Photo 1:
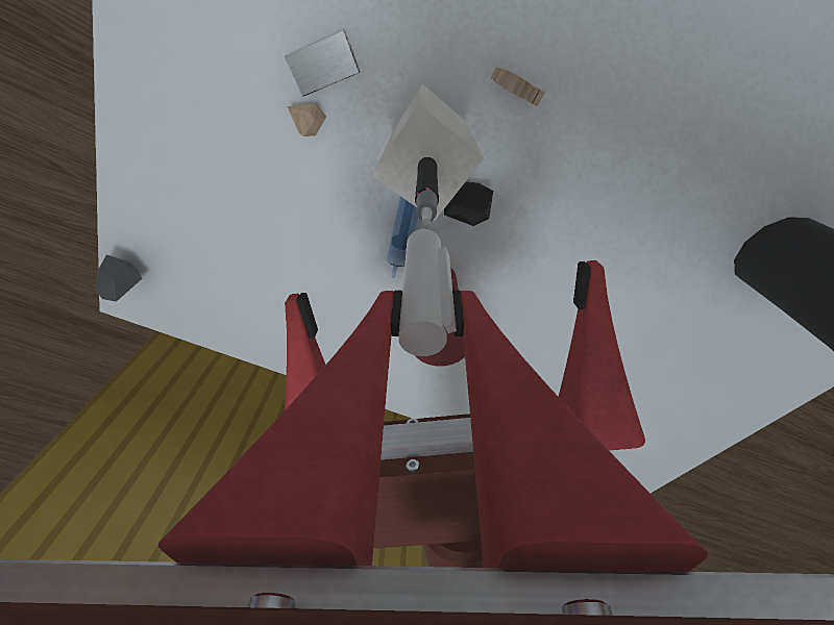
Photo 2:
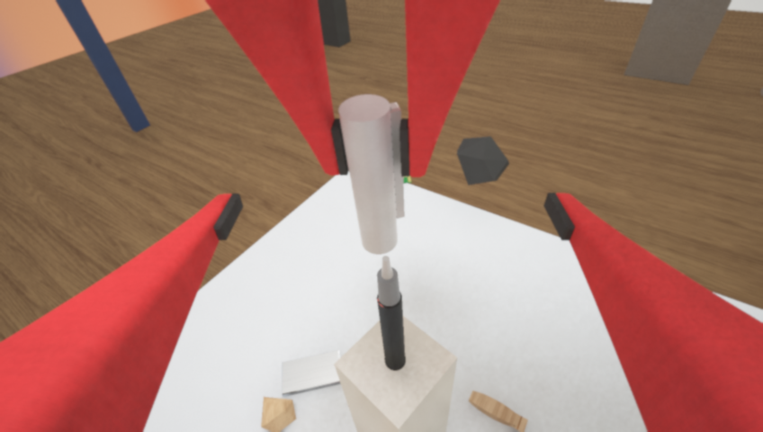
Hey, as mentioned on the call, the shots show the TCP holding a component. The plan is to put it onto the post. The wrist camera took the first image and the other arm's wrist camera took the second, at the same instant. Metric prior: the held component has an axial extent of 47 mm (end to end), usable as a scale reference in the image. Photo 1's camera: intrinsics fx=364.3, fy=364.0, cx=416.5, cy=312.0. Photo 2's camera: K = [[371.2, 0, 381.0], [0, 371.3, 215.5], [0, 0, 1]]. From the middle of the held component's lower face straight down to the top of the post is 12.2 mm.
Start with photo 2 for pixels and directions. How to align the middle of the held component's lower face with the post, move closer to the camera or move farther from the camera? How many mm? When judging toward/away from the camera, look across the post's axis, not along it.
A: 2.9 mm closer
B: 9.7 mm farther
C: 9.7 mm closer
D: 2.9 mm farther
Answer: D

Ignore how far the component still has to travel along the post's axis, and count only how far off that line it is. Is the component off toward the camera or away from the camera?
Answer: toward the camera

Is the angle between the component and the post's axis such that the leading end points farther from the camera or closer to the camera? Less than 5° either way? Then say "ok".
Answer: ok

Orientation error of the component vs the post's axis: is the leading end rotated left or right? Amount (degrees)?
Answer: 0°
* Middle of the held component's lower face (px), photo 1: [423, 244]
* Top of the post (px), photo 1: [426, 221]
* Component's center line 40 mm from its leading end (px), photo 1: [422, 321]
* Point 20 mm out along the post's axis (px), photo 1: [426, 245]
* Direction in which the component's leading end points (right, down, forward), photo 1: [0.02, -0.63, 0.78]
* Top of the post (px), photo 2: [385, 258]
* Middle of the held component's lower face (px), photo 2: [379, 240]
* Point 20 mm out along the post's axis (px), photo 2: [381, 215]
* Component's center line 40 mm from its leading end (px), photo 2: [367, 132]
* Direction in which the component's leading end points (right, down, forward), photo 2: [0.07, 0.68, 0.73]
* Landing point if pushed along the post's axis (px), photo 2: [382, 265]
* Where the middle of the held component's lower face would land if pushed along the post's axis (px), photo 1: [424, 229]
